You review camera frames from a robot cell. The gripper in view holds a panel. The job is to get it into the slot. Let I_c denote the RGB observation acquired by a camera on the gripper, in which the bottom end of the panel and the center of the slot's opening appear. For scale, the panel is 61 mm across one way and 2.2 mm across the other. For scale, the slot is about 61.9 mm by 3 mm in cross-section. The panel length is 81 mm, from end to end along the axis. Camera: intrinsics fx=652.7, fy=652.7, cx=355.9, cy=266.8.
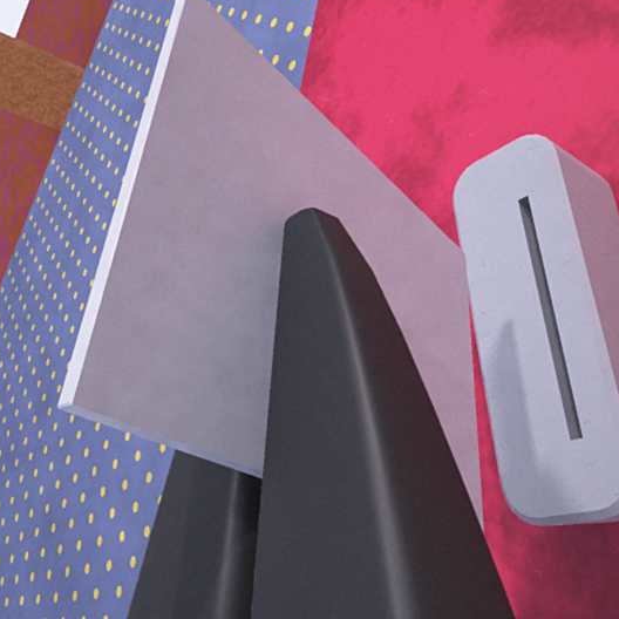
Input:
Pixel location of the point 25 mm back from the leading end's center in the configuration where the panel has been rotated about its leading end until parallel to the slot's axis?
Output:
[383, 368]
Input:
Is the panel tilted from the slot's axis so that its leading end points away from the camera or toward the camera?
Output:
away
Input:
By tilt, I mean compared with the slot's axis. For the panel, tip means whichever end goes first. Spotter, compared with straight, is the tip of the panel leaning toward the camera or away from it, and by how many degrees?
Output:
Away from the camera, 3°
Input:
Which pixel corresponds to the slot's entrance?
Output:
[547, 308]
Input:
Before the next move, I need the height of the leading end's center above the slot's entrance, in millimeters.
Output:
32.5 mm
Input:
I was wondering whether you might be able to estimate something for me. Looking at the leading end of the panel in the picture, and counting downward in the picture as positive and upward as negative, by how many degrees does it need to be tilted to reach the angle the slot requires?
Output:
-14°
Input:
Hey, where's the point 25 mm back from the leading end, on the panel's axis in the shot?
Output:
[401, 336]
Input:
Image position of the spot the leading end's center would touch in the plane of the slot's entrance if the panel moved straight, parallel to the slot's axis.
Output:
[553, 400]
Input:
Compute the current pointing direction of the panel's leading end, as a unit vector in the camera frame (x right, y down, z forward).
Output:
[0.59, 0.45, 0.67]
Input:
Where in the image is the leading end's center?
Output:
[469, 384]
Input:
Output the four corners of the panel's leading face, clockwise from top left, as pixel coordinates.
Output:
[457, 259], [466, 256], [485, 547], [474, 548]
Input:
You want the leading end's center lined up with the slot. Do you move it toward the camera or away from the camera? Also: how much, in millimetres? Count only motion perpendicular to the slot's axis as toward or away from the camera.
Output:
away, 7.6 mm
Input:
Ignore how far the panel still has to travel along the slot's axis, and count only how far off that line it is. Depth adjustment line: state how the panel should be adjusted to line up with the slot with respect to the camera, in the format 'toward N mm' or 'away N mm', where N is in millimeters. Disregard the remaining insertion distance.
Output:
away 7.6 mm
